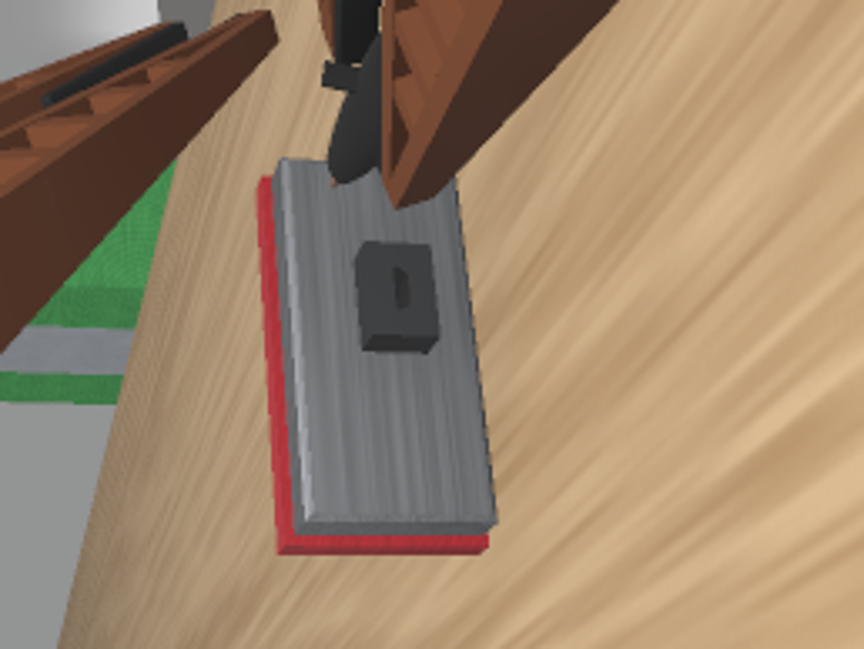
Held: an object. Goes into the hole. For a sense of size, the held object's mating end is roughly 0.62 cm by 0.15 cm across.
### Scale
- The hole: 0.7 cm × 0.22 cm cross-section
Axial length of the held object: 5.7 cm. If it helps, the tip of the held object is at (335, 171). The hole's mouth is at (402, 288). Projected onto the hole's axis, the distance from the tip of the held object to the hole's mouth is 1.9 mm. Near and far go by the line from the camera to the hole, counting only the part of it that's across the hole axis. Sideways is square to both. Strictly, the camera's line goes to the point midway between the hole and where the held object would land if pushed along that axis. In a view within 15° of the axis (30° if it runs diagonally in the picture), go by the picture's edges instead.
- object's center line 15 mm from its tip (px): (364, 128)
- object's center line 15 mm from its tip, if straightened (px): (363, 113)
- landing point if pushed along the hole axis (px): (332, 178)

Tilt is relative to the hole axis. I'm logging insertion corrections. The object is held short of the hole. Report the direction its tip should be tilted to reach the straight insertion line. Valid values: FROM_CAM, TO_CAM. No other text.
TO_CAM

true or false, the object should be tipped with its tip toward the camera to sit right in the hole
true

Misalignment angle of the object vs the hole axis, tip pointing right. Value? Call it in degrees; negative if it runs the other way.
-4

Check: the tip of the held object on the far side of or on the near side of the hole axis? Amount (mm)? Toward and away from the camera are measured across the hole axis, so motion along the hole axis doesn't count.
far side, 11 mm

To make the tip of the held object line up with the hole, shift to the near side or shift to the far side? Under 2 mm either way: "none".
near side

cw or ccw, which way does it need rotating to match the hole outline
ccw

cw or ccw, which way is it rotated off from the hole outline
cw

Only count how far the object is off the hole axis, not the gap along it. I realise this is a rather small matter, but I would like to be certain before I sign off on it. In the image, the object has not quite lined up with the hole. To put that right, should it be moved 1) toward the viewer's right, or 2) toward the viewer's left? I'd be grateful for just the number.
1
